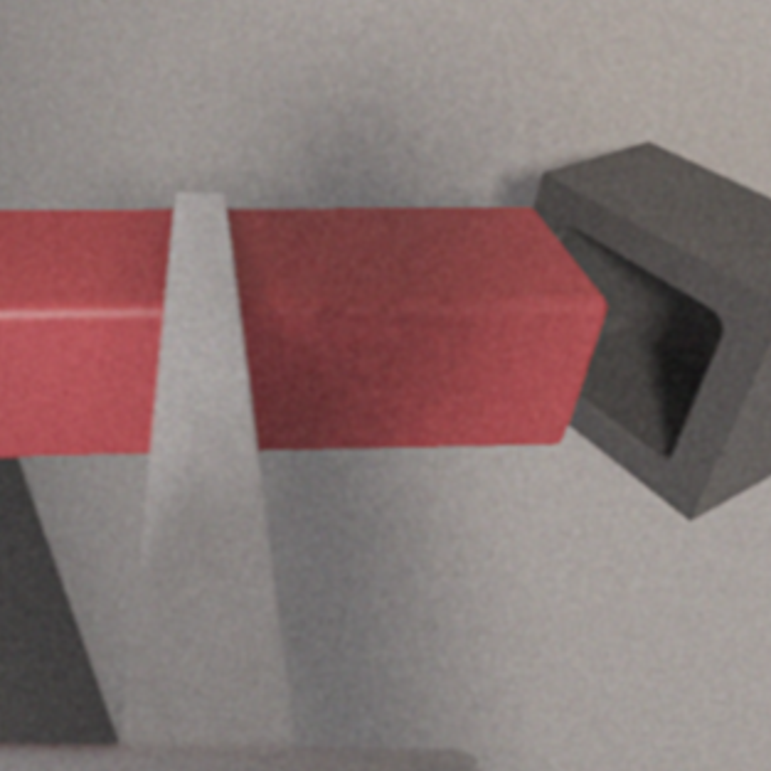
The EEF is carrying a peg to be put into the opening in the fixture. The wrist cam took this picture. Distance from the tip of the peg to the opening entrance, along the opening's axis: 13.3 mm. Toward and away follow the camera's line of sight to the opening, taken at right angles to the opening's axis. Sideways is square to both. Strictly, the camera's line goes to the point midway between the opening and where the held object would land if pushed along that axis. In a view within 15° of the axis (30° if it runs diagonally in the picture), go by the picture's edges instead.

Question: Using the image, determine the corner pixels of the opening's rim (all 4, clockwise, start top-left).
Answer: (564, 224), (724, 319), (665, 463), (526, 358)

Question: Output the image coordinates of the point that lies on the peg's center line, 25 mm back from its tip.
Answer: (410, 323)

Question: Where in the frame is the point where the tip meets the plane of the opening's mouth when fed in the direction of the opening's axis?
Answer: (599, 302)

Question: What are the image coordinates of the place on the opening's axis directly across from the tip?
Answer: (562, 362)

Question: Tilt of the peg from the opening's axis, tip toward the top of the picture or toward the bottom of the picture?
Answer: down

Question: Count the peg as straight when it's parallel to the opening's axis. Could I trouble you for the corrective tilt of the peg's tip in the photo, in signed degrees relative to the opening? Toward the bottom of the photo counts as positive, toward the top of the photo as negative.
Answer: -20°

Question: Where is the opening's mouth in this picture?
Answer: (613, 341)

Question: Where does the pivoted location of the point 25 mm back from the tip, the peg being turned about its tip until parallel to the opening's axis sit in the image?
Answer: (441, 363)

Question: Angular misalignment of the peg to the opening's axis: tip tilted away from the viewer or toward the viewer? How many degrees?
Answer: 15° toward

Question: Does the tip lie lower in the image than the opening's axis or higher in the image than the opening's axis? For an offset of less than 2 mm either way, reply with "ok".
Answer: higher

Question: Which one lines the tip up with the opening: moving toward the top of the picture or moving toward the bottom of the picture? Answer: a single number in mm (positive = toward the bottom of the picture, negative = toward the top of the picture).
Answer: +7.4

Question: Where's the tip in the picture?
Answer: (547, 322)
